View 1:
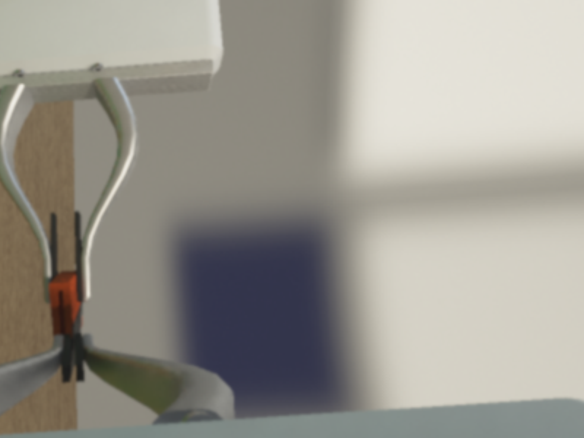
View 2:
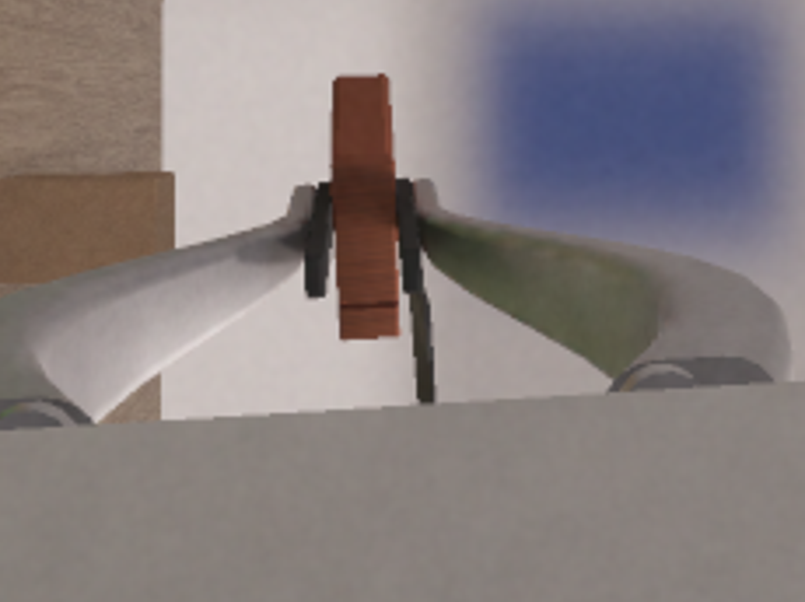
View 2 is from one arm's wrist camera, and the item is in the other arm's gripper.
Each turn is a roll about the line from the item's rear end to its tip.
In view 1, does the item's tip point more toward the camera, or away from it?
away
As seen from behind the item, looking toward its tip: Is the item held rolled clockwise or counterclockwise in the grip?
clockwise
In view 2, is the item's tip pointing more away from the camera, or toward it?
toward
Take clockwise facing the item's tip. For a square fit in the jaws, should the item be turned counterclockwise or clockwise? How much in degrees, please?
clockwise, 6°
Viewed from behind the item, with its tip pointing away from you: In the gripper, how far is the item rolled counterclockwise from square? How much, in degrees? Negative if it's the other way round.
-6
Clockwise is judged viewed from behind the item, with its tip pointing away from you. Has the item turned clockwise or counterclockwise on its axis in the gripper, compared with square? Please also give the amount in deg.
clockwise, 6°
